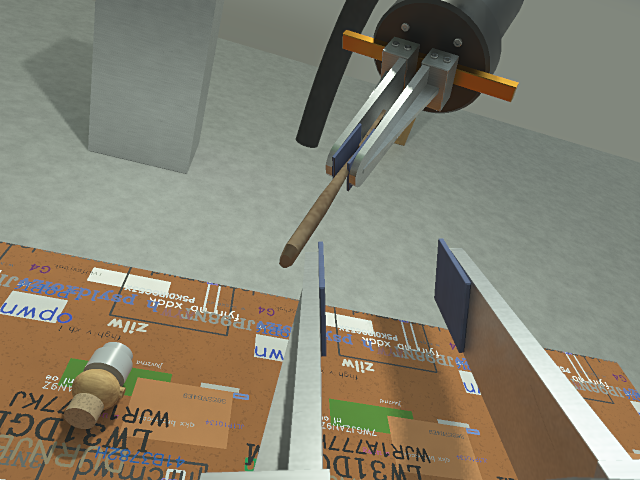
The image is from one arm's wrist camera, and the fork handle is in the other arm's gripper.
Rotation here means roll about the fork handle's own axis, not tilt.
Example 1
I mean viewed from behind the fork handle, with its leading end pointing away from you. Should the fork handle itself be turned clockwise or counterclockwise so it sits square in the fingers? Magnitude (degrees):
16 degrees clockwise

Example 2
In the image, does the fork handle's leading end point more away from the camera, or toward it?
Toward

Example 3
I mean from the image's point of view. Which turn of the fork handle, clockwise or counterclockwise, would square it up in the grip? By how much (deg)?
16 degrees counterclockwise

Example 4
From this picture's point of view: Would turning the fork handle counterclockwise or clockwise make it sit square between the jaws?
Counterclockwise

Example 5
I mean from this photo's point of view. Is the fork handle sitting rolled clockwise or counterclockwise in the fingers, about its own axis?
Clockwise
